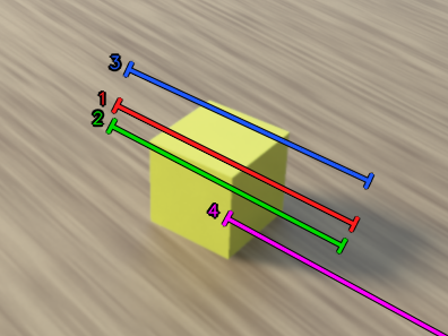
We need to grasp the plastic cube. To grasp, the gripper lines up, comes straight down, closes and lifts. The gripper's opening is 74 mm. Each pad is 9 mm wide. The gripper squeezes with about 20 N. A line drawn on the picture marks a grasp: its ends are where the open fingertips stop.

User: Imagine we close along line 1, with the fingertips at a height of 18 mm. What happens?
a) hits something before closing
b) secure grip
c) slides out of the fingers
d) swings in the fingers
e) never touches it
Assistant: b
